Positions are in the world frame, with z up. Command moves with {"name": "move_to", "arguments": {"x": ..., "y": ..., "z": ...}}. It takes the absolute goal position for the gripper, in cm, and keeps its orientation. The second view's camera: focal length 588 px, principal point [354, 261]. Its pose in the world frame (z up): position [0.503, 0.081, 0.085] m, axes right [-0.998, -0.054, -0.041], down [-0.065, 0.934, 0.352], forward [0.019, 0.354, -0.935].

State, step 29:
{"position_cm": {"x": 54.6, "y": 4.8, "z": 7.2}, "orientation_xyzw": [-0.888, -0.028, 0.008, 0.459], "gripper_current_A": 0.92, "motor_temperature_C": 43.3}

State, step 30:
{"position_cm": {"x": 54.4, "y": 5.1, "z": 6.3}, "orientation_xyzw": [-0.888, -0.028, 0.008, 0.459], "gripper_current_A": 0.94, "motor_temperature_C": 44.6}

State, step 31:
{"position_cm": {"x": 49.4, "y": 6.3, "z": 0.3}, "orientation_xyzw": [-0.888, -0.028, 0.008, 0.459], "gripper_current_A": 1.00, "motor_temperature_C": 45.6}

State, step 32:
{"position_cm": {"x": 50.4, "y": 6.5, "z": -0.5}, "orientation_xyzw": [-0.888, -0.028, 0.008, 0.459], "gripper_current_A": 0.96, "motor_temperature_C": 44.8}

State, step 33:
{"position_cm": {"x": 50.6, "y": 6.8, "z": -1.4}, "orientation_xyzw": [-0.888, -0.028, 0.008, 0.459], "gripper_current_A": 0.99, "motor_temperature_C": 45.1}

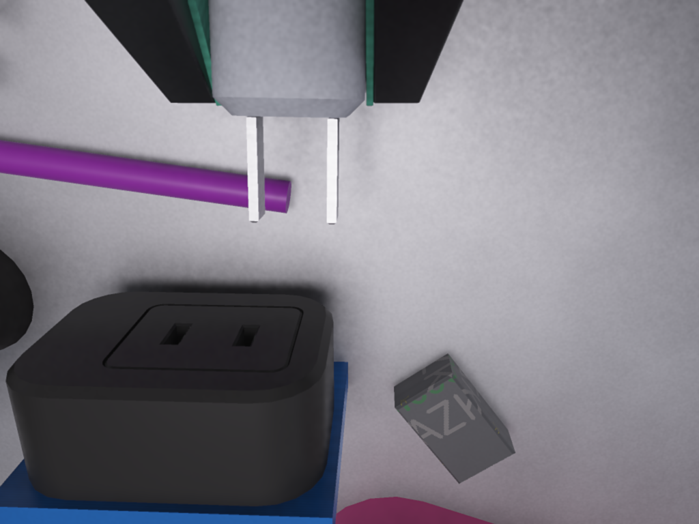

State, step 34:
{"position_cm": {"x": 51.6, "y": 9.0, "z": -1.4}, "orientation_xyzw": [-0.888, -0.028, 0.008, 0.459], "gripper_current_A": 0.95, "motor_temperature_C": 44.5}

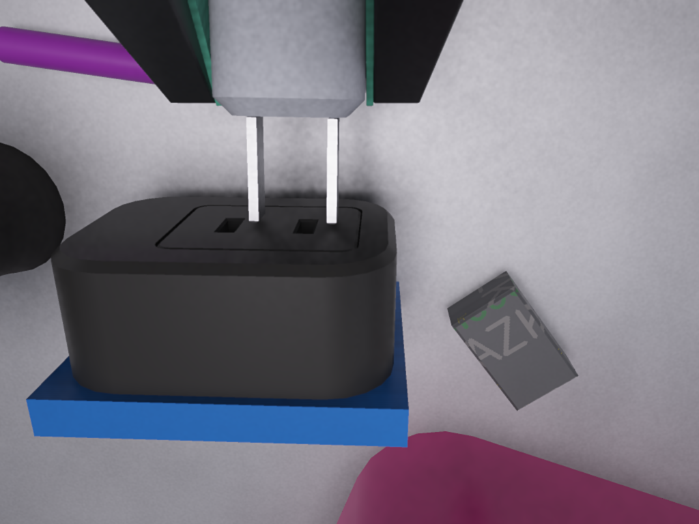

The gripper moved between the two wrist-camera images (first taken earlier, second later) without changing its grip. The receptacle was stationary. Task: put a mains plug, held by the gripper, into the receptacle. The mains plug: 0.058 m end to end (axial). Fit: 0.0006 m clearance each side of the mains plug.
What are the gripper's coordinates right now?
{"x": 51.6, "y": 9.0, "z": -1.4}
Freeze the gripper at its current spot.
{"name": "move_to", "arguments": {"x": 51.6, "y": 9.0, "z": -1.4}}
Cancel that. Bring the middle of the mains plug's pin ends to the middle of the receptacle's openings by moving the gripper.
{"name": "move_to", "arguments": {"x": 52.0, "y": 9.1, "z": -1.2}}
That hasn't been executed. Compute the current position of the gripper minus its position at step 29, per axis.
{"x": -3.0, "y": 4.2, "z": -8.6}
